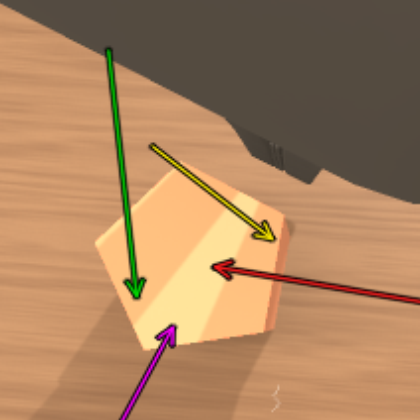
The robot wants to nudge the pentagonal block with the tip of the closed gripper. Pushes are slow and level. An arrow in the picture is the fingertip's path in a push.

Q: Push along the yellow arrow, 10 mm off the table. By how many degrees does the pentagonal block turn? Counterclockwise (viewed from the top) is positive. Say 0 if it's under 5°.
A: -61
